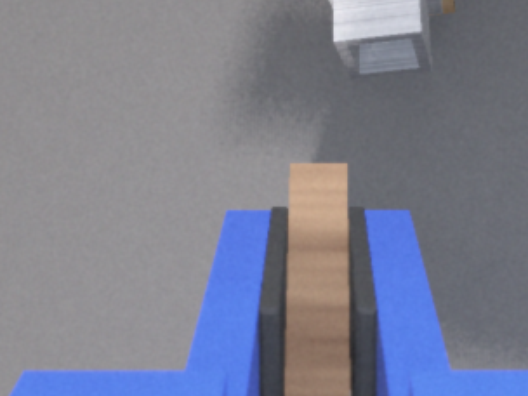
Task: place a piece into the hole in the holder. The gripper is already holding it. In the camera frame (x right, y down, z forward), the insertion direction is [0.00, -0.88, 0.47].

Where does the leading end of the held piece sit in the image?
(318, 174)
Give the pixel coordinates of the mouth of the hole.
(384, 57)
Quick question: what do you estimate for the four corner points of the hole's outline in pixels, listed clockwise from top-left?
(347, 46), (410, 38), (419, 67), (359, 74)
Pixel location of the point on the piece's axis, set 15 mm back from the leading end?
(317, 281)
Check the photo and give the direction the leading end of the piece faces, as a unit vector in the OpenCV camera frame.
[0.01, -0.86, 0.51]
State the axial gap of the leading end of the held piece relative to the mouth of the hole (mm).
15.7
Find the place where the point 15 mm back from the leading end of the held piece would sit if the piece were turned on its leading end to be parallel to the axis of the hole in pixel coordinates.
(318, 283)
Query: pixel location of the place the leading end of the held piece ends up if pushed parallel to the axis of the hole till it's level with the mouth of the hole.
(318, 72)
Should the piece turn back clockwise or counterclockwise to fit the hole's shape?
counterclockwise
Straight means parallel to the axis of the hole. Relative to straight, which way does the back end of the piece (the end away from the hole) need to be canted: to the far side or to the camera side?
Far side
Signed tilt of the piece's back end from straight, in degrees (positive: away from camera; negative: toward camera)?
-2.6°
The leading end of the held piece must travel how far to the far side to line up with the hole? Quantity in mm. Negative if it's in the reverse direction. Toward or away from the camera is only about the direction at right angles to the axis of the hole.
-4.4
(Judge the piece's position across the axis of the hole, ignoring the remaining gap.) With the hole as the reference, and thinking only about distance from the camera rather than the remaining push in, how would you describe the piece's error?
Further from the camera than the target
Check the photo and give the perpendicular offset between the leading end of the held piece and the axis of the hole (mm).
10.5
